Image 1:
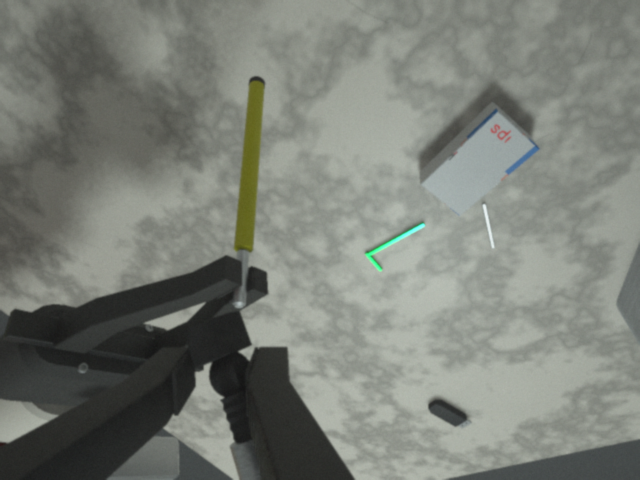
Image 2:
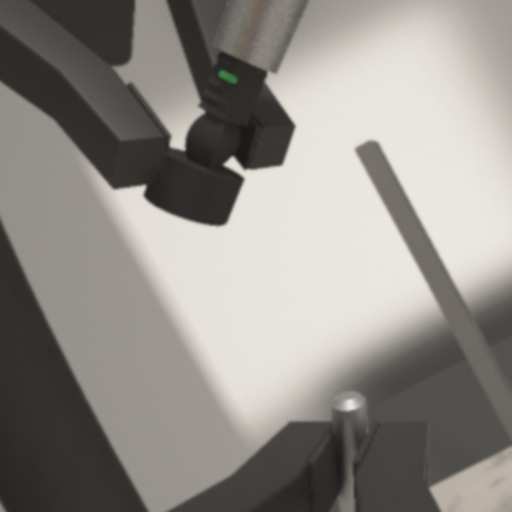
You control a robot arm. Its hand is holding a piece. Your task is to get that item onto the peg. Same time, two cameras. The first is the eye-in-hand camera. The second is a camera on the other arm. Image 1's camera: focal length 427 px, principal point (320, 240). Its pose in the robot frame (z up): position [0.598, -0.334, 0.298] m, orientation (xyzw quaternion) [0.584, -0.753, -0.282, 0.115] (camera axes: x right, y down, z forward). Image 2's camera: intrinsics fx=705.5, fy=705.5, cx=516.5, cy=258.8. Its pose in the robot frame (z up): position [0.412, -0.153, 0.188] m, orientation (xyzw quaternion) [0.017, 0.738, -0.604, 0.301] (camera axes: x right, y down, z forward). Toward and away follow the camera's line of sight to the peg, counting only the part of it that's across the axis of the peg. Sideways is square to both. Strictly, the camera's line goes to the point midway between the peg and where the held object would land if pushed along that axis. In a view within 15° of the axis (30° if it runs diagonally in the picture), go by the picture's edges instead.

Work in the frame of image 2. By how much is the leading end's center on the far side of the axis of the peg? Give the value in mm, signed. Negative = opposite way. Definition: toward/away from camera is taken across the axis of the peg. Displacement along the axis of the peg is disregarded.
49.6
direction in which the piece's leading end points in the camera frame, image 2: [-0.42, 0.90, 0.12]
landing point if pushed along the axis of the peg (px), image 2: (200, 313)
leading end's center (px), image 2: (185, 210)
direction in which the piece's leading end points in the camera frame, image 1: [-0.38, -0.90, 0.20]
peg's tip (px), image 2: (348, 395)
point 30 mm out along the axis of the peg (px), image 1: (232, 379)
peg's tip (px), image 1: (238, 306)
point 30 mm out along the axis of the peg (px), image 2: (334, 218)
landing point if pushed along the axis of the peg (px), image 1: (220, 250)
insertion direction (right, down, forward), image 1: [-0.01, -0.89, 0.46]
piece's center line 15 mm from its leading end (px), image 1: (229, 371)
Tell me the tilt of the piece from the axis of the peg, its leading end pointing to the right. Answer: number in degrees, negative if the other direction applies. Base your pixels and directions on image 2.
-26
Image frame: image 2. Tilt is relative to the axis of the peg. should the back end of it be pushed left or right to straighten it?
left
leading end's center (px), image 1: (212, 321)
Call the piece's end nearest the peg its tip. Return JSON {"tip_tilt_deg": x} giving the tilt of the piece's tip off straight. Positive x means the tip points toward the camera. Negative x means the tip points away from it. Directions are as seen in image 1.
{"tip_tilt_deg": 10}
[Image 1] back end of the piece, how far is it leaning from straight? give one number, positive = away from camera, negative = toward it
+10°
